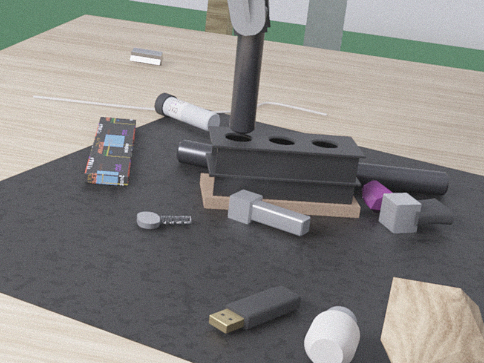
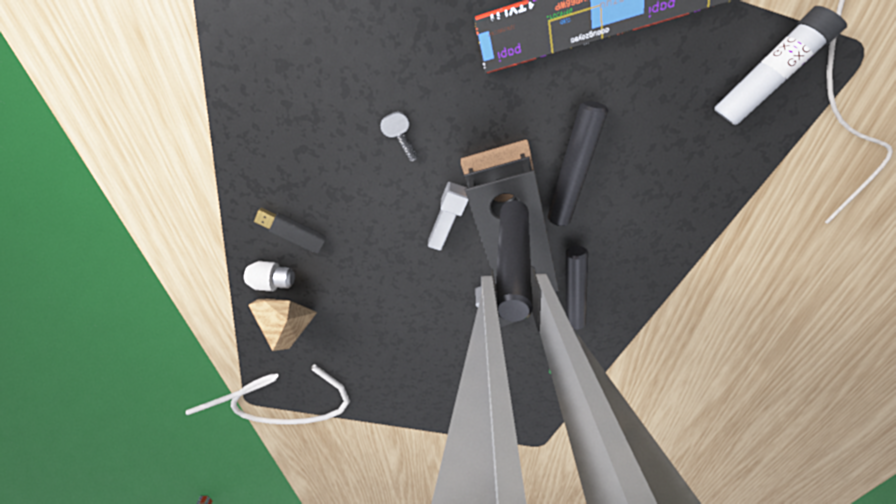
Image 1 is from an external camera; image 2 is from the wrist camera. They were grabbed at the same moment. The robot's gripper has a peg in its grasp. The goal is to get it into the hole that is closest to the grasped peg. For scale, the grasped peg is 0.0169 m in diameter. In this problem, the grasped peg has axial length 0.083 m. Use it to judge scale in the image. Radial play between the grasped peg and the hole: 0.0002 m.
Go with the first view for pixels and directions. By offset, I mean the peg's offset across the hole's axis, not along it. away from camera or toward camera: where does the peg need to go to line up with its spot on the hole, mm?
toward camera, 5 mm

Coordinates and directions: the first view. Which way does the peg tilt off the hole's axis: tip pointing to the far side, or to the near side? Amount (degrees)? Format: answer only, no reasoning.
7° to the far side

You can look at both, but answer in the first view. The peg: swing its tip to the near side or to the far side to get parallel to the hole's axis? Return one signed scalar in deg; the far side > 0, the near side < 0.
-7

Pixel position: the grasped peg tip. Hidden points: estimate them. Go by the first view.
[241, 129]

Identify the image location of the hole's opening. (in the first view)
[238, 137]

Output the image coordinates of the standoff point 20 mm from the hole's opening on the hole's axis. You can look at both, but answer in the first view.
[241, 107]

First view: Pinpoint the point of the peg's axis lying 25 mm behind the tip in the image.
[245, 93]

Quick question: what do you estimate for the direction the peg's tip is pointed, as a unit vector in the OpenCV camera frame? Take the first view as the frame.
[-0.09, 0.89, 0.45]

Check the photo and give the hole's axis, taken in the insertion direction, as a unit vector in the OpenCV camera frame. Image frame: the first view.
[-0.11, 0.93, 0.34]

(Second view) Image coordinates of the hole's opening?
[505, 206]

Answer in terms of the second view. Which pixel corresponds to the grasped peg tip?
[514, 210]

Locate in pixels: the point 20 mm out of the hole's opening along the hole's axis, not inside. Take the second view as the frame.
[508, 225]

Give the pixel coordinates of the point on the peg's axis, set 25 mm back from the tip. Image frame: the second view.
[514, 234]

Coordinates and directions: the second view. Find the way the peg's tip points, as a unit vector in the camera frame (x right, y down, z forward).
[0.14, -0.61, 0.78]

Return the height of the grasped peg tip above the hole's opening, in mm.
4

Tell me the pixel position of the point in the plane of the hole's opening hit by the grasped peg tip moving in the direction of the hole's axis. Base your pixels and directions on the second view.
[513, 207]

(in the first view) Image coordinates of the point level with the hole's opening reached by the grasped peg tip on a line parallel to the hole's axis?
[241, 135]
